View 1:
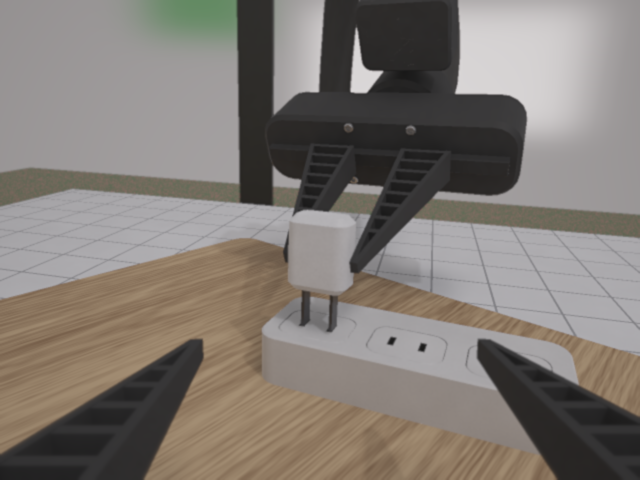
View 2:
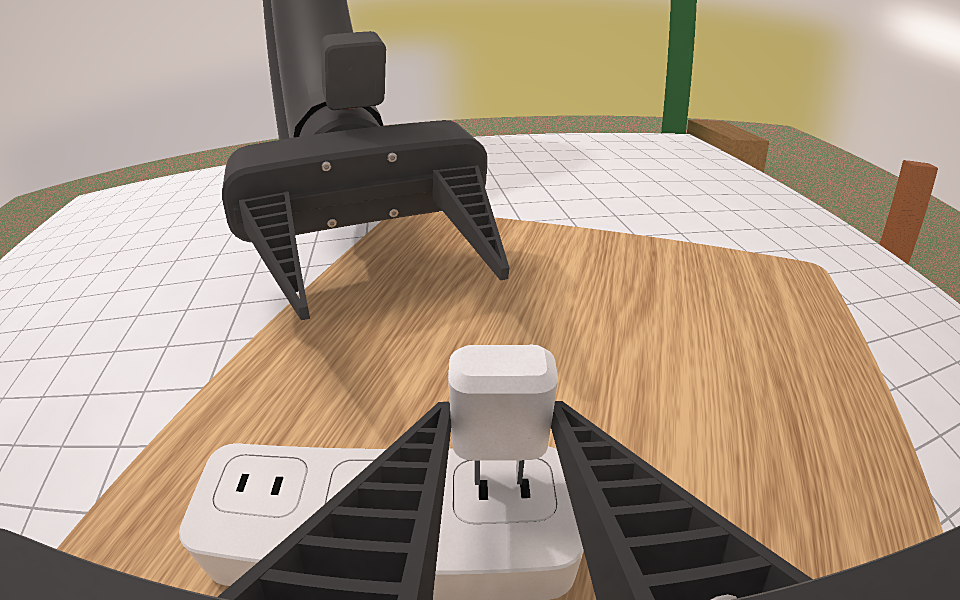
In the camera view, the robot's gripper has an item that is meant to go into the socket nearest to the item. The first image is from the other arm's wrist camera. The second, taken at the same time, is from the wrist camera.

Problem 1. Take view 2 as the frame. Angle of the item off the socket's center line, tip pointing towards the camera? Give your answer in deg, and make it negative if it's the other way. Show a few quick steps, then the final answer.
If it were straight, the item would be seen about 37° from end-on
It's seen about 34° from end-on
Its upper end leans 37 - 34 = 3° nearer to the camera, so its tip points further from the camera
Final answer: -3
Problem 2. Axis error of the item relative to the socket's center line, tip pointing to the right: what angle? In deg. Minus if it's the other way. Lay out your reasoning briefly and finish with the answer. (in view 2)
Tip at (498, 476)
30 mm back along its center line: (501, 412)
If it were straight, that would be at (498, 408)
The difference has a component of 2.3 px to the right
At about 3.79 px/mm, that's 2.3 / 3.79 = 0.6 mm
Its upper end leans asin(0.6 / 30) = 1° that way, so its tip points to the left
Final answer: -1
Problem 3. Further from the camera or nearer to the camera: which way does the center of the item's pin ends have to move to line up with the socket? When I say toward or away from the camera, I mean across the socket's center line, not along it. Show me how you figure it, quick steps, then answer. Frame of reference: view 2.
View 2: tip at (498, 476), socket at (504, 489)
View 1: tip at (318, 326), socket at (317, 325)
Let g be the gap along the axis, d the offset away from view 2's camera, and s the offset to the right in view 2
s ≈ -1.9 mm
In view 2 it looks 3.8 mm out along the axis: 0.59 g + 0.81 d + 0.01 s = 3.8
In view 1 it looks -0.3 mm out along the axis: 0.89 g - 0.41 d + 0.19 s = -0.3
Solving: g = 1.7 mm, d = 3.5 mm
Final answer: nearer
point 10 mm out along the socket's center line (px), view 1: (318, 304)
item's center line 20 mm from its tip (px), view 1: (320, 281)
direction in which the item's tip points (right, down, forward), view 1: [-0.04, 0.97, 0.24]
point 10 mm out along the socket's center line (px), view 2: (504, 469)
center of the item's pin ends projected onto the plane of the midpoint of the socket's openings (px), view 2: (498, 480)
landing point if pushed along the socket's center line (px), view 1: (318, 329)
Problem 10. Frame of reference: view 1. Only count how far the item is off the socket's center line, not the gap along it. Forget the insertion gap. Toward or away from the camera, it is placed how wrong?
Too much toward the camera
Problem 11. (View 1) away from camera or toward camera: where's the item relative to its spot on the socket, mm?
toward camera, 4.0 mm
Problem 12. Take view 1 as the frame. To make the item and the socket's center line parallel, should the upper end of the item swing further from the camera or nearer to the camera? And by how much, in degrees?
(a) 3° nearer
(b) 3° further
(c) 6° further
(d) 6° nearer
a
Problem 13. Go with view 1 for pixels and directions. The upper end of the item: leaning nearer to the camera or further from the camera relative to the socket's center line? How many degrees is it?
3° further
